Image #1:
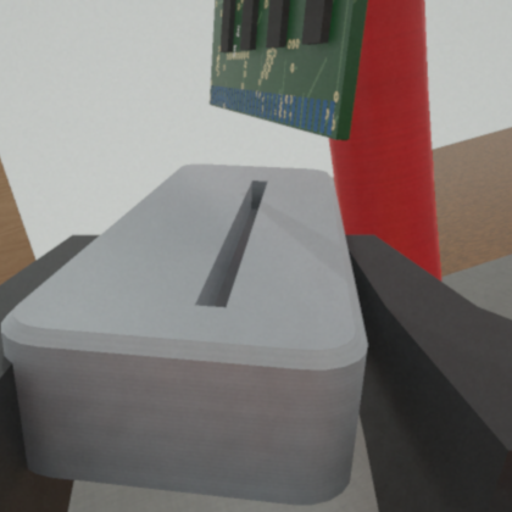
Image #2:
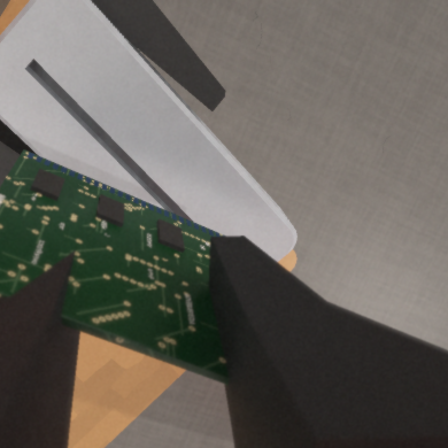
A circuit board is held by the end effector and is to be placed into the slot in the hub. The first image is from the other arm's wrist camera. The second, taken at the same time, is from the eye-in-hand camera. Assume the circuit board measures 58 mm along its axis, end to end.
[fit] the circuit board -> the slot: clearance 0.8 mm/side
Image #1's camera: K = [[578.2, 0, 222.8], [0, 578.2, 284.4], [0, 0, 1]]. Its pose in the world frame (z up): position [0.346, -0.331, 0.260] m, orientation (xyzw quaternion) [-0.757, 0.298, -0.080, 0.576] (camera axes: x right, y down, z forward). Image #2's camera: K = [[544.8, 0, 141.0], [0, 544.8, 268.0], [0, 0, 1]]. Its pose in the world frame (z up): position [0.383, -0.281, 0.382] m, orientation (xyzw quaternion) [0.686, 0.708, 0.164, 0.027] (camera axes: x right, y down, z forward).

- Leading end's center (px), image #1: [257, 117]
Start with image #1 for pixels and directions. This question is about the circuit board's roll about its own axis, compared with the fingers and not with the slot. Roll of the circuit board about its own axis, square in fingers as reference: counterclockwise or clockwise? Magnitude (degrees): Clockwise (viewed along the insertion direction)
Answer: Clockwise, 26°
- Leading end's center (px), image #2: [149, 206]
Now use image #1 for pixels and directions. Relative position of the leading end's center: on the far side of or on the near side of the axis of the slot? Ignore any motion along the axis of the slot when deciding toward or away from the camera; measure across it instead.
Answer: Far side
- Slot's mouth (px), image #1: [243, 222]
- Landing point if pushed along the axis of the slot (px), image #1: [253, 207]
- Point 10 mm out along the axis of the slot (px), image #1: [246, 156]
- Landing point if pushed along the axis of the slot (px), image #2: [148, 188]
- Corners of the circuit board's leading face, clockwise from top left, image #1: [210, 105], [217, 106], [344, 139], [331, 139]
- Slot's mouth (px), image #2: [125, 160]
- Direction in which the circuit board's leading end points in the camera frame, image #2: [-0.01, -0.48, 0.88]
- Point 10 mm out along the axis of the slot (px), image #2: [124, 171]
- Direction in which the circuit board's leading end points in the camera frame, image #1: [-0.06, 0.94, 0.34]
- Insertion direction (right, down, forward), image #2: [-0.01, -0.43, 0.90]
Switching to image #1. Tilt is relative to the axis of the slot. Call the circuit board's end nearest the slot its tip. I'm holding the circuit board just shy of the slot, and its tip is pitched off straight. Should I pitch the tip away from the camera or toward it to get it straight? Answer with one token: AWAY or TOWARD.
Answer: AWAY
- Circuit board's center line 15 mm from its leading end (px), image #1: [265, 14]
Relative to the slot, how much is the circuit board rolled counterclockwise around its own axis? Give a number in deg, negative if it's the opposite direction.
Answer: 21
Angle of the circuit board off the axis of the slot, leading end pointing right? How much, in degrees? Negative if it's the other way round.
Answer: -2
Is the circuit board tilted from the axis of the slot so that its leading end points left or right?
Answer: Left
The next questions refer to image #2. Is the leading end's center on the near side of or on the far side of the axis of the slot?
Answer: Far side
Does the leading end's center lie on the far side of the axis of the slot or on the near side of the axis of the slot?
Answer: Far side
